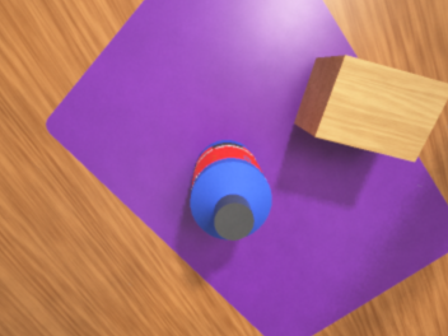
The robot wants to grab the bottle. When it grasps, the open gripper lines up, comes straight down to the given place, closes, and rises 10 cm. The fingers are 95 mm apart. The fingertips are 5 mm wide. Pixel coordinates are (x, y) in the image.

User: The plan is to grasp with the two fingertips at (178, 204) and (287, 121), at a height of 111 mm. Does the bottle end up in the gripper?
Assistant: No.
